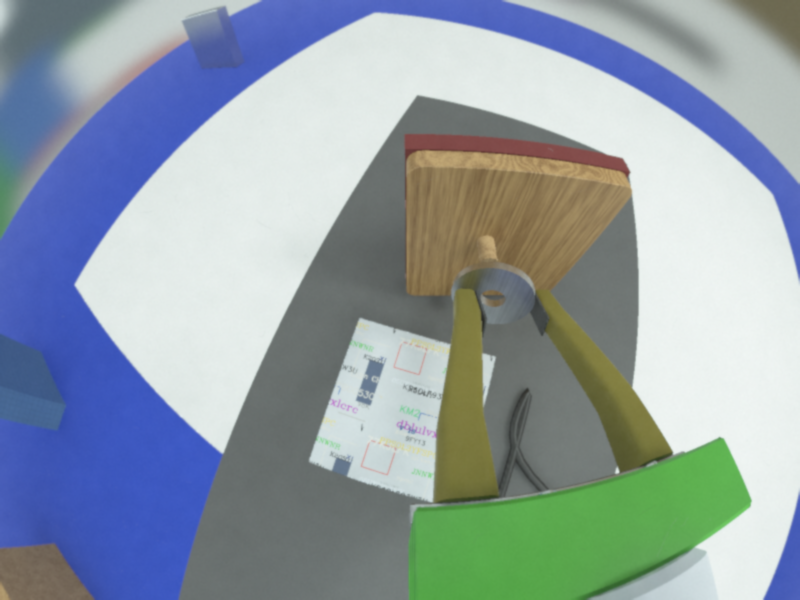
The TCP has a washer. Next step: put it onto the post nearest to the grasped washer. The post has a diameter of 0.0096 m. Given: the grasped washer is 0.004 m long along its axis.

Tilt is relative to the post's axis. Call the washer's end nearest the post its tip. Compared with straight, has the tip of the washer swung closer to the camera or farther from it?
farther
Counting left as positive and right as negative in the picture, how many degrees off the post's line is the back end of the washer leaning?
9.9°
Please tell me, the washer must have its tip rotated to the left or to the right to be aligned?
To the left.
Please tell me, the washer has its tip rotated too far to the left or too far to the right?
Too far to the right.
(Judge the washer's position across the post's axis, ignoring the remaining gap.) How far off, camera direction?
5 mm too close to the camera.
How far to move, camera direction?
5 mm away from the camera.
